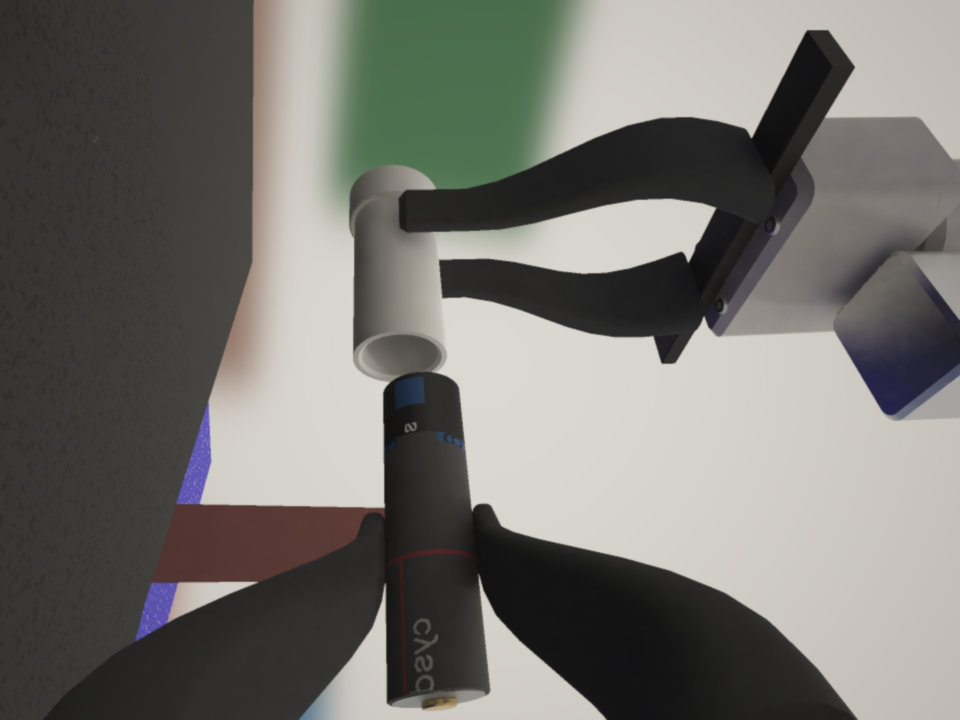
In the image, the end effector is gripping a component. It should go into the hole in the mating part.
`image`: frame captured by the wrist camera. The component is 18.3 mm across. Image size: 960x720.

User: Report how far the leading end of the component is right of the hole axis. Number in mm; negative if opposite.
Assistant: 5
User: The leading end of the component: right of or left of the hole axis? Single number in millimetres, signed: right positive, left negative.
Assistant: 5
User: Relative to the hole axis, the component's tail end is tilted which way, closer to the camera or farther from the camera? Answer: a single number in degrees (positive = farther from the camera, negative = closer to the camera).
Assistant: -4
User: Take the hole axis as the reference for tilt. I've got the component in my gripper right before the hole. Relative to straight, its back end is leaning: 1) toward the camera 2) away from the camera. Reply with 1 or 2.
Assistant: 1
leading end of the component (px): (421, 392)
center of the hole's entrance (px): (400, 358)
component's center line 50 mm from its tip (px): (434, 610)
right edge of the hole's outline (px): (438, 356)
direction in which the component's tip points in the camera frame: [-0.11, -0.80, 0.59]
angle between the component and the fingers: 53°
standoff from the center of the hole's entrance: 10 mm
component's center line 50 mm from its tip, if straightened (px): (434, 614)
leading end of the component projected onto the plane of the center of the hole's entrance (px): (419, 356)
